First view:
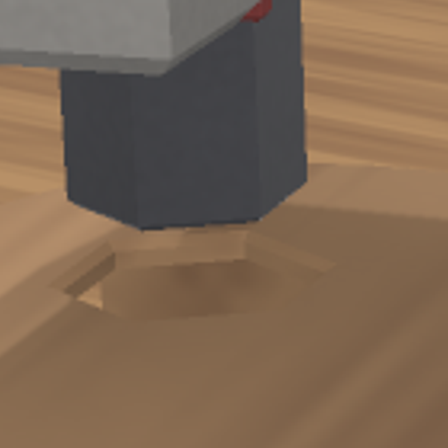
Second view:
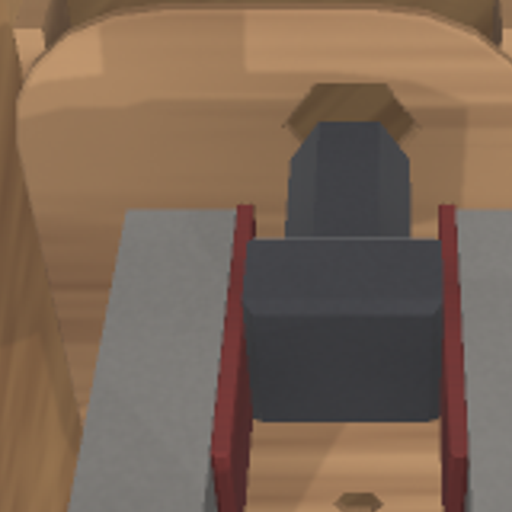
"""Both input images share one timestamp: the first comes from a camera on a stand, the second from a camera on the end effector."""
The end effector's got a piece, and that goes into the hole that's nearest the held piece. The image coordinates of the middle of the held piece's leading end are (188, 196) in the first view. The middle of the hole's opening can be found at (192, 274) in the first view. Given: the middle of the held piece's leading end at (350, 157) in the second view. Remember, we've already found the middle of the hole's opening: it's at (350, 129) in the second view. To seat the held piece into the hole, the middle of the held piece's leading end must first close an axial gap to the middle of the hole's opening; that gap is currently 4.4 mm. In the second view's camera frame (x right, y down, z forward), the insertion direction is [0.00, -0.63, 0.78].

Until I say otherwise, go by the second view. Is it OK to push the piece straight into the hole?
Yes. It's lined up and straight, so push it straight in.
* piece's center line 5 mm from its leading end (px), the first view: (183, 105)
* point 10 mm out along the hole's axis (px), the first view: (183, 94)
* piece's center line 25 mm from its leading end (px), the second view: (344, 347)
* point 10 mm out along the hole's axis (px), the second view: (349, 196)
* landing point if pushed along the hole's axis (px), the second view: (350, 128)
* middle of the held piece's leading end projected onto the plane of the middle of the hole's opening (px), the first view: (191, 274)
